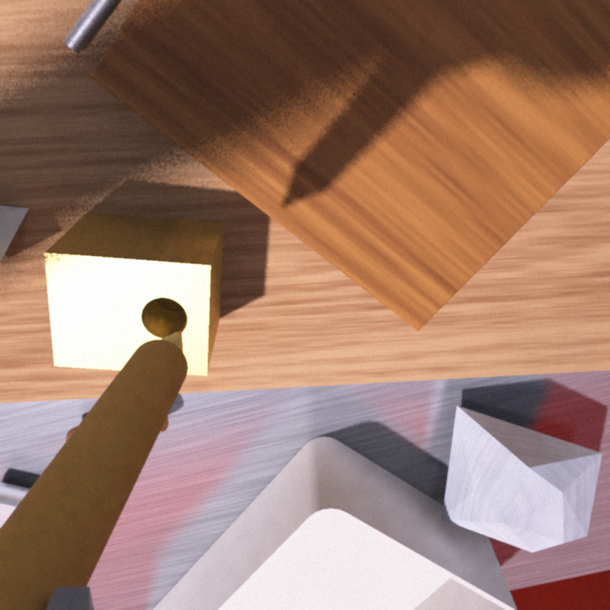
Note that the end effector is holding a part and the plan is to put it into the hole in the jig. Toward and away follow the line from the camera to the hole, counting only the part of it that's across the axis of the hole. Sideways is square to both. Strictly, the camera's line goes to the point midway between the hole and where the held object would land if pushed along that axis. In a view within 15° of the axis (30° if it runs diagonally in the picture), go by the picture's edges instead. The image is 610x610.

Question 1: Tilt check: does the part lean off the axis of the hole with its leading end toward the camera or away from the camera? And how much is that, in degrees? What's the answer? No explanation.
Away, 7°

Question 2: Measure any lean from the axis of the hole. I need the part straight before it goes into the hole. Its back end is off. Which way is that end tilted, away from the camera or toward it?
Toward the camera.

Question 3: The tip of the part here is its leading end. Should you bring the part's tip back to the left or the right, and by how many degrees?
The left, 5°

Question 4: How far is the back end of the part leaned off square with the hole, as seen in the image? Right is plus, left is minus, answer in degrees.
-5°

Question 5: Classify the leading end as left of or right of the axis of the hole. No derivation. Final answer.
Right

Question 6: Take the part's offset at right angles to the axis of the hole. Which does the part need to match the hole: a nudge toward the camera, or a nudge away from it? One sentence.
It needs a nudge away from the camera.

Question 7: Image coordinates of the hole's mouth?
[164, 318]

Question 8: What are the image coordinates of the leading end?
[179, 333]

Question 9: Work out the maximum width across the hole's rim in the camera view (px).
47 px

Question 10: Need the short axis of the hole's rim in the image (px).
40 px

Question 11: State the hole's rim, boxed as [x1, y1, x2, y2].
[141, 297, 187, 338]

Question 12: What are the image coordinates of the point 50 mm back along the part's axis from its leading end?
[135, 406]

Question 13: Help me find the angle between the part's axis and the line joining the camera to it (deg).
22°

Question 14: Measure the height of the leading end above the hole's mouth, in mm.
37.1 mm

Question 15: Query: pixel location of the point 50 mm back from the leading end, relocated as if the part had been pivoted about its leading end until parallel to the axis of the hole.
[144, 436]

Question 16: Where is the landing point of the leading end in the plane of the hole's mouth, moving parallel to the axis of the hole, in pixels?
[196, 285]
